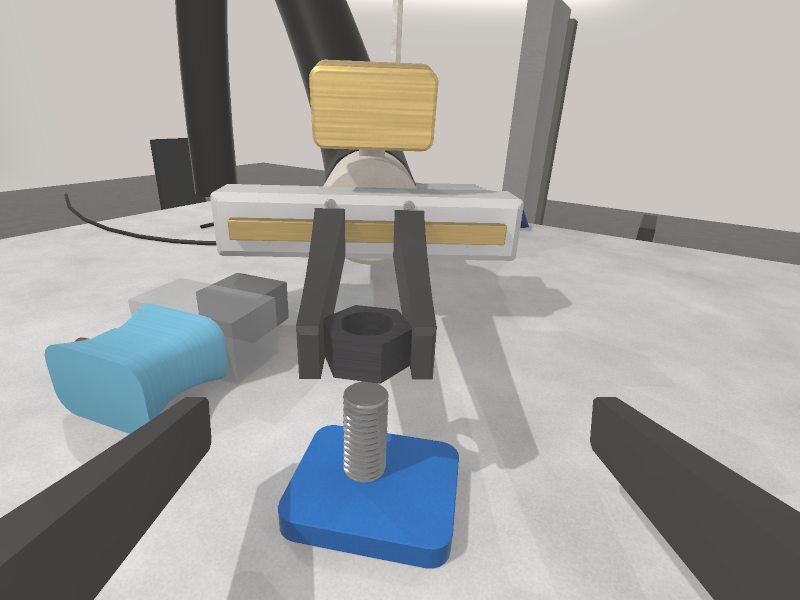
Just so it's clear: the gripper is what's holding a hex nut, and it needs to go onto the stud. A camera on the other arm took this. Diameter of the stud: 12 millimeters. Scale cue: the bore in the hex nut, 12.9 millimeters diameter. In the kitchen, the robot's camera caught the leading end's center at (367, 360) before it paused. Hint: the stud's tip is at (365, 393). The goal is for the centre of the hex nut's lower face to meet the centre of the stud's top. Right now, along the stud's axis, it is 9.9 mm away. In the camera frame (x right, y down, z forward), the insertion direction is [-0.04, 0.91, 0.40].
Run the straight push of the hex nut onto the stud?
Yes. It's lined up and straight, so slide it straight on.

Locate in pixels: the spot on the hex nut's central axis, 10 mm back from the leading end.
(367, 323)

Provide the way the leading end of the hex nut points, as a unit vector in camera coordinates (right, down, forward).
[-0.03, 0.91, 0.40]

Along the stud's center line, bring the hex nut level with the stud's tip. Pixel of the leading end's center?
(366, 393)

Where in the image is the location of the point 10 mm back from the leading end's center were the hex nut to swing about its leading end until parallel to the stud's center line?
(367, 323)
